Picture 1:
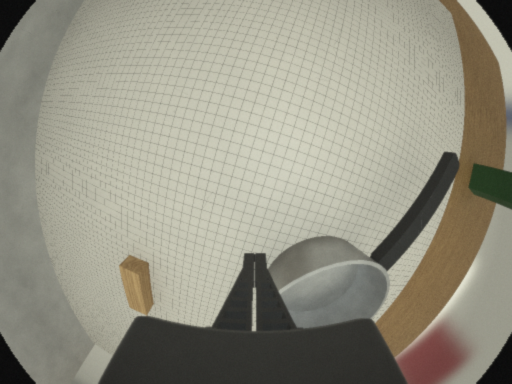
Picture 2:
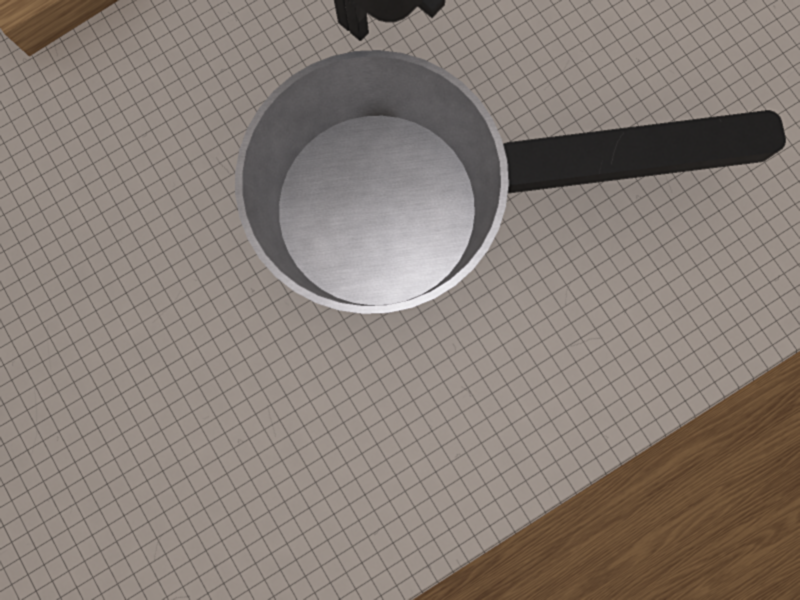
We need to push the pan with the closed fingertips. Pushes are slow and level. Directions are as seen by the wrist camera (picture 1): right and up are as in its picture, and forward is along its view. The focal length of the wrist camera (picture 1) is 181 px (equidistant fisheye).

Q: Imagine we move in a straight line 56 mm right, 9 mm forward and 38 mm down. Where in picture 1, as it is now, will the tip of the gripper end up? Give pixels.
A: (315, 287)

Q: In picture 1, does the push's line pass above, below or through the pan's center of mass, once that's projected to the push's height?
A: Through it

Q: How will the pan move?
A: It slides along with almost no turn.

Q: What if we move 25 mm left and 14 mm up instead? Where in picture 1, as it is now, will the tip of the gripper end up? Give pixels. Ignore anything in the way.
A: (223, 239)

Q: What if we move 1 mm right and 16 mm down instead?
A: (256, 274)
